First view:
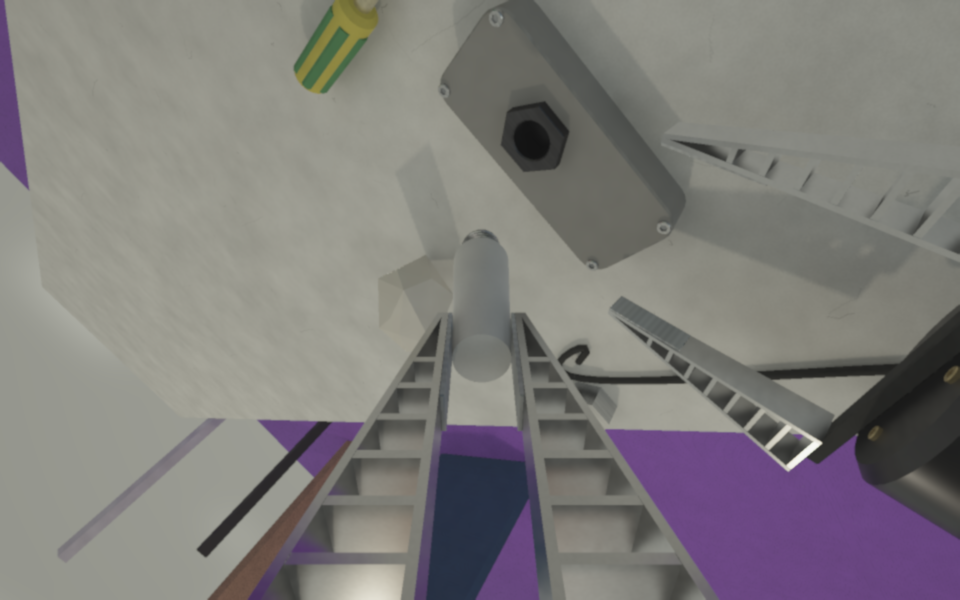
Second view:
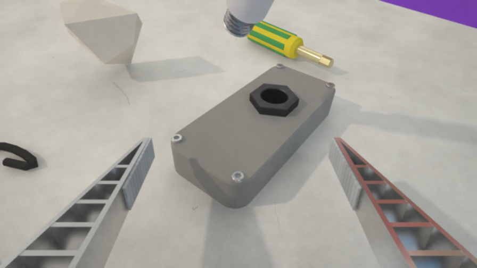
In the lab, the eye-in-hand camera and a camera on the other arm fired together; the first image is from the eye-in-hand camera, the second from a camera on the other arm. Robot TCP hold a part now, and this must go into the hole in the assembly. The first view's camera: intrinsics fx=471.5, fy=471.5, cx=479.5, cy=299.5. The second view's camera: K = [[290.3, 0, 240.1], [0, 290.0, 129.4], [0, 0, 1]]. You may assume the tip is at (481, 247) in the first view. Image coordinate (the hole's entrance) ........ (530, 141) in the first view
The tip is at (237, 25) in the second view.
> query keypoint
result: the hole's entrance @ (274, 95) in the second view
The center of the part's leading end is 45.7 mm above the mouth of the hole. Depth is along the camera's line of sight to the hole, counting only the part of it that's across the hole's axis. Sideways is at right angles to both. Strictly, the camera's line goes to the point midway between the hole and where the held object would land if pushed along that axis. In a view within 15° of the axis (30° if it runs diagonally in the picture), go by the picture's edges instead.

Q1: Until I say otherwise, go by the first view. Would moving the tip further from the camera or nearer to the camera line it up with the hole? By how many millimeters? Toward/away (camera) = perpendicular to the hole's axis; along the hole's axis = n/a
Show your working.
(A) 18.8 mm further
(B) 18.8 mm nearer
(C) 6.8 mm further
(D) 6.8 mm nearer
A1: The first view: tip at (481, 247), hole at (530, 141)
The second view: tip at (237, 25), hole at (274, 95)
Let g be the gap along the axis, d the offset away from the first view's camera, and s the offset downward in the first view
s ≈ 17.3 mm
In the first view it looks 40.7 mm out along the axis: 0.58 g + 0.81 d - 0.06 s = 40.7
In the second view it looks 33.8 mm out along the axis: 0.83 g + 0.24 d - 0.5 s = 33.8
Solving: g = 45.7 mm, d = 18.8 mm
=> B

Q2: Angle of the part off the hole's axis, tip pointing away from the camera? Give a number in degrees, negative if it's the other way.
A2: +32

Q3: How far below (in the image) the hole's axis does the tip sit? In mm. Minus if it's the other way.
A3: +17.3
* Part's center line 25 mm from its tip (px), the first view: (481, 274)
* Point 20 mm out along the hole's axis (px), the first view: (508, 161)
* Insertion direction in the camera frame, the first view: [0.52, -0.60, 0.61]
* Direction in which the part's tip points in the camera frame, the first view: [0.00, -0.49, 0.87]
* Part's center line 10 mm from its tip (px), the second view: (243, 12)
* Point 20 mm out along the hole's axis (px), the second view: (278, 67)
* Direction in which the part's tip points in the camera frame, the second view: [-0.31, 0.29, 0.90]
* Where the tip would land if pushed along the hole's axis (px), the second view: (234, 97)
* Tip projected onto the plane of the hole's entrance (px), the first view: (531, 194)

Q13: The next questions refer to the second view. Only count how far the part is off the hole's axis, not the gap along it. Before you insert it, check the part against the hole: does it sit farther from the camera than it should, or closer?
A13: Closer

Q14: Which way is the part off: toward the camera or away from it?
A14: Toward the camera, 5.6 mm.
